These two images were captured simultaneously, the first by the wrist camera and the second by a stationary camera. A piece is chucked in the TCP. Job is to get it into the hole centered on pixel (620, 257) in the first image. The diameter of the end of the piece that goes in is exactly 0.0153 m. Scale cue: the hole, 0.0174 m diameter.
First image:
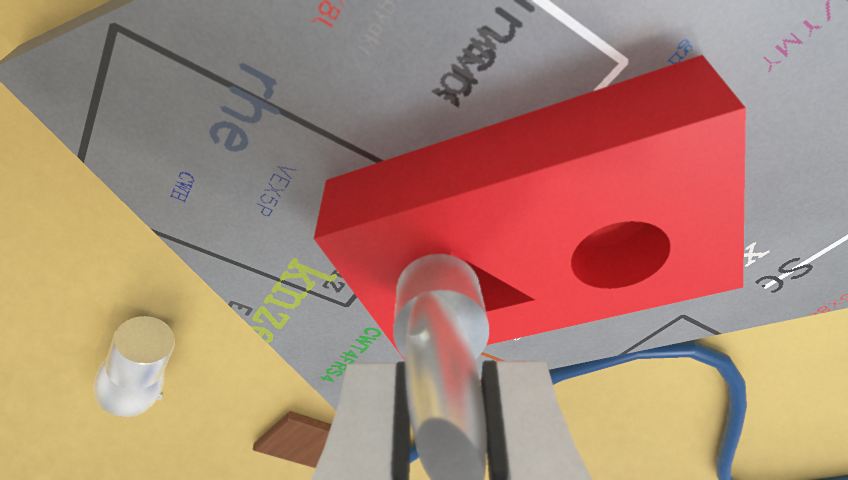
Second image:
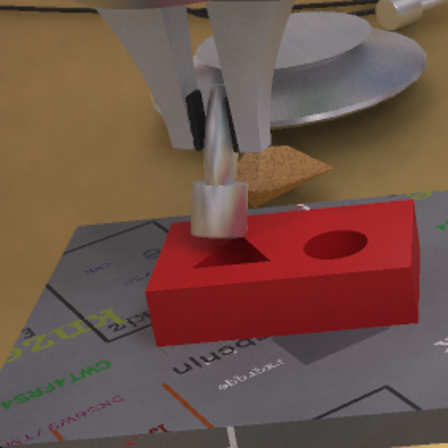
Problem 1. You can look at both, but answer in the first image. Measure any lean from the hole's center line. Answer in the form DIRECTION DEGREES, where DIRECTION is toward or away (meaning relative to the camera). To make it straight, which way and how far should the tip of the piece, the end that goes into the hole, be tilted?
toward 20
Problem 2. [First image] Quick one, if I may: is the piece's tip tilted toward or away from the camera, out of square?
Away
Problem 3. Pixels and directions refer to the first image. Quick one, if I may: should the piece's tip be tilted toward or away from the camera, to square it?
Toward
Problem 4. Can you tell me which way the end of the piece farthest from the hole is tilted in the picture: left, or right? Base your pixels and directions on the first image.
Right
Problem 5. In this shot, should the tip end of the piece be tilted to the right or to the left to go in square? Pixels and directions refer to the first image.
It should be tilted to the right.
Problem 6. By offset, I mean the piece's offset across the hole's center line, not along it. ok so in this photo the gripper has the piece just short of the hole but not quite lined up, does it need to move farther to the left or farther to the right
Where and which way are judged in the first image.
farther to the right
